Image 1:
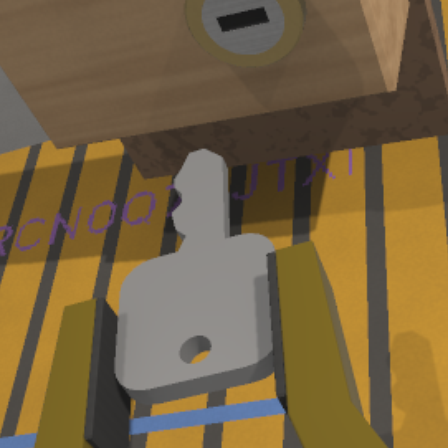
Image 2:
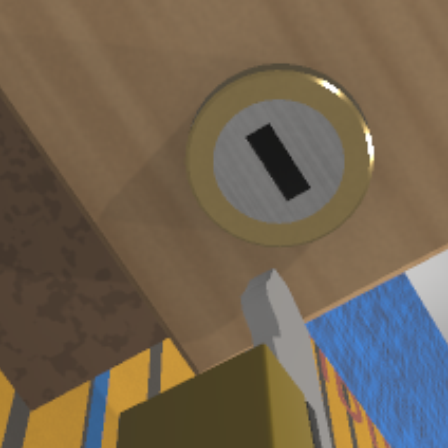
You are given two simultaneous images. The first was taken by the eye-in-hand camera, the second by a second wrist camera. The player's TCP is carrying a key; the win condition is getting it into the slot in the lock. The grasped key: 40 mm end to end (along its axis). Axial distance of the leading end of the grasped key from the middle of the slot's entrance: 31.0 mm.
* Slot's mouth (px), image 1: [242, 19]
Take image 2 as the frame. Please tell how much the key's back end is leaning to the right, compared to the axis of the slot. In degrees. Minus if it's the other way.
7.2
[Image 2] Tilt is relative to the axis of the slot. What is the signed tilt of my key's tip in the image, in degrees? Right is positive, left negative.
-7.2°
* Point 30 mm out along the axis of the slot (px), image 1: [202, 150]
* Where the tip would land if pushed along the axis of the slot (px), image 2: [275, 161]
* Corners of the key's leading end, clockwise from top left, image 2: [249, 280], [274, 267], [288, 287], [264, 299]
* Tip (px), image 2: [269, 283]
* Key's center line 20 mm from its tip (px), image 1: [199, 258]
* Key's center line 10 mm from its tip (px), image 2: [282, 365]
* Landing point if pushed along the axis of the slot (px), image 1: [241, 21]
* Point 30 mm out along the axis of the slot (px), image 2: [272, 279]
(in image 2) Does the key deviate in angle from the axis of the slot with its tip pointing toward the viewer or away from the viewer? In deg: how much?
11.7 degrees toward
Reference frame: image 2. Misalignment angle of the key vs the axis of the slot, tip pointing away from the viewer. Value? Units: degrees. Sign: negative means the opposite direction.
-11.7
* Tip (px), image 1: [199, 156]
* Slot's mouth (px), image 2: [278, 162]
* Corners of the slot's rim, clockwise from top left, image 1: [215, 17], [263, 6], [269, 22], [222, 32]
